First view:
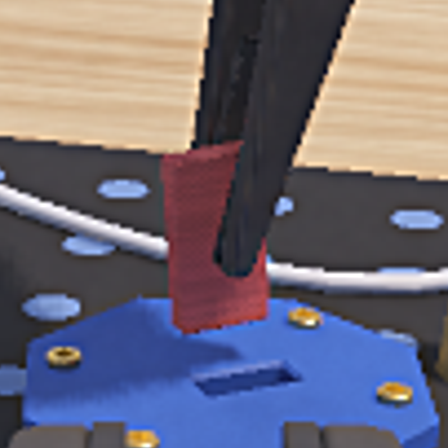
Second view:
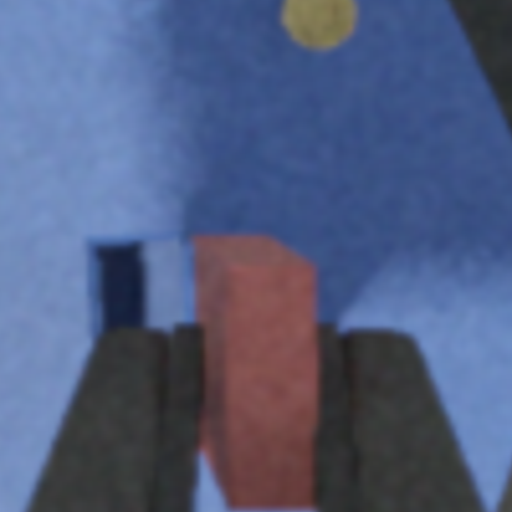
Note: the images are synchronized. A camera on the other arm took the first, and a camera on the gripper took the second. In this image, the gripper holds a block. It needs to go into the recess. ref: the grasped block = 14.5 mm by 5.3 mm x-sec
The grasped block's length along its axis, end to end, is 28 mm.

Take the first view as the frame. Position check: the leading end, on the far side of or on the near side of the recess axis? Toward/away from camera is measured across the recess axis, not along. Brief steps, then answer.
Leading end at [220, 322], recess at [246, 378]
Gap along the axis ≈ 7.0 mm
Pushed straight in, it lands at [218, 362]
Its miss has a component of 14.1 px to the far side
Scale that way ≈ 2.82 px/mm
Offset = 14.1 / 2.82 = 5.0 mm
Final answer: Far side
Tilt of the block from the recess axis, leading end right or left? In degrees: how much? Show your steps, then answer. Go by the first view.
Leading end at [220, 322]
20 mm back along its center line: [214, 202]
If it were straight, that would be at [225, 204]
The difference has a component of 11.6 px left
At about 6.52 px/mm, that's 11.6 / 6.52 = 1.8 mm
Its back end leans asin(1.8 / 20) = 5° that way, so its leading end points right
Final answer: Right, 5°
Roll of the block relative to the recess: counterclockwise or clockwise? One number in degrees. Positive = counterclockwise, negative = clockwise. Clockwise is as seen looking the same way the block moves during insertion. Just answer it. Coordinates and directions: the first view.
-3
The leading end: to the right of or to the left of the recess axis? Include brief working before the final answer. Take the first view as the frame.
Leading end at [220, 322], recess at [246, 378]
Gap along the axis ≈ 7.0 mm
Pushed straight in, it lands at [218, 362]
Its miss has a component of 29.0 px left
Scale that way ≈ 6.39 px/mm
Offset = 29.0 / 6.39 = 4.5 mm
Final answer: Left
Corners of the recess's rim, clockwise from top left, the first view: [191, 377], [281, 361], [300, 378], [210, 395]
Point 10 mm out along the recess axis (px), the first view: [249, 320]
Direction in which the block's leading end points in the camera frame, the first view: [0.05, 0.95, 0.30]
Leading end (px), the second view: [229, 334]
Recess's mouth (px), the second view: [143, 344]
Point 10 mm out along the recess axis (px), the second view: [140, 370]
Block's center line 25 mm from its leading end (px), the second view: [266, 381]
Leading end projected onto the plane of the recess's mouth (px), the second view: [227, 317]
